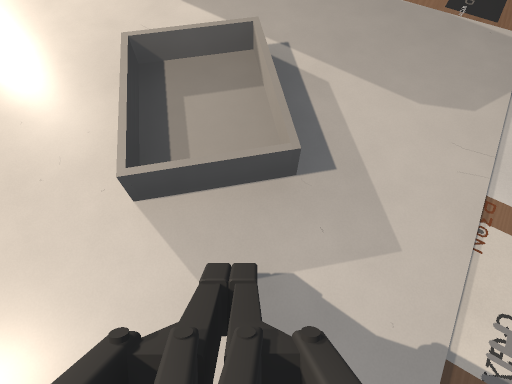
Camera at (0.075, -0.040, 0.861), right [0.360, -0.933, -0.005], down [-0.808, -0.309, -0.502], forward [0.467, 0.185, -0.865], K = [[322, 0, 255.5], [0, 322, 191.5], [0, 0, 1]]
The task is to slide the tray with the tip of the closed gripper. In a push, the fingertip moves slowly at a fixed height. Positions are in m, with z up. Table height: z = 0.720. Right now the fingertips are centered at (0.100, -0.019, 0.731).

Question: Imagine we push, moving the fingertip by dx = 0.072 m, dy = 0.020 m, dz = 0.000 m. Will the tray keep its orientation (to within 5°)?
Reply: No
